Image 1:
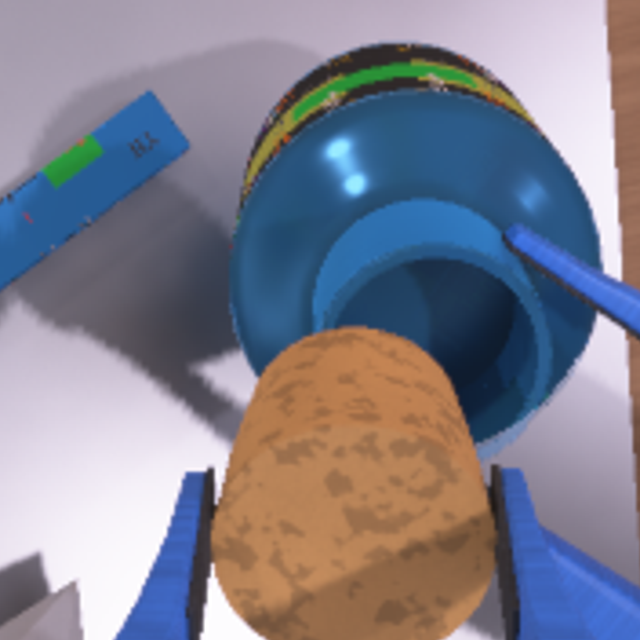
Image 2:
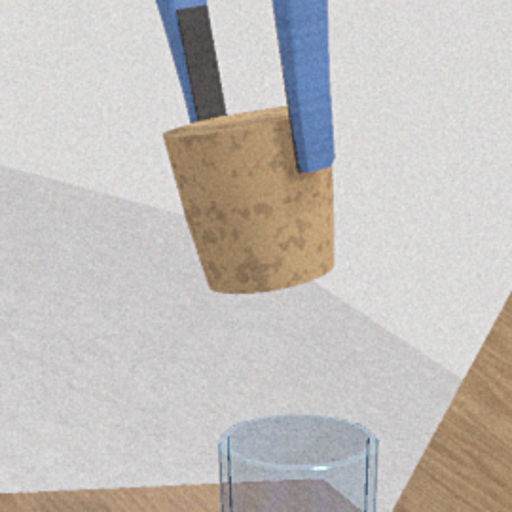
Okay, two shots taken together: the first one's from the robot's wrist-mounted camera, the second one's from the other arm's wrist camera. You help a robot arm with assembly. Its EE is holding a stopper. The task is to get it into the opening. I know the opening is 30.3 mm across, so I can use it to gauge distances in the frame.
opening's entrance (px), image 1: (432, 362)
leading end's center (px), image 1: (353, 423)
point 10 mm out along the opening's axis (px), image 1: (437, 383)
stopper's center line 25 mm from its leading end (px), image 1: (353, 531)
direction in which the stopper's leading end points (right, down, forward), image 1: [0.04, -0.55, 0.84]
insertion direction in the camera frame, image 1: [0.02, -0.40, 0.92]
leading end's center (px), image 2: (271, 274)
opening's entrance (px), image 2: (298, 438)
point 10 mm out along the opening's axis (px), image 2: (298, 393)
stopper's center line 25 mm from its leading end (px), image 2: (249, 143)
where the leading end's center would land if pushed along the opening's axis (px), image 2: (273, 422)
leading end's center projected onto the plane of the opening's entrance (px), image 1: (348, 351)

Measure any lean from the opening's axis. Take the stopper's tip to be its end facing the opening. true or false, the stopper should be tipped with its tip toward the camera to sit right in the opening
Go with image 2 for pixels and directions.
true

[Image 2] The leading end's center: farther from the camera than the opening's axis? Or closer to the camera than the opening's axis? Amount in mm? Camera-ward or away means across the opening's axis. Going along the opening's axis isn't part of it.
farther, 11.1 mm

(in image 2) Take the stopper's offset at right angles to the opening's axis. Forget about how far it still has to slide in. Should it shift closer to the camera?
Yes

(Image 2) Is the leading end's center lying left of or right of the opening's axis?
left

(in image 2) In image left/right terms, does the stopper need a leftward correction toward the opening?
No

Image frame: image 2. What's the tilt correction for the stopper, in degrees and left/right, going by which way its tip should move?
9° left

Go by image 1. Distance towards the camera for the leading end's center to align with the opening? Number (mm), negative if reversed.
-3.6

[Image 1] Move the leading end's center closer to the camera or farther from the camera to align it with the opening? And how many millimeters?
farther, 3.6 mm
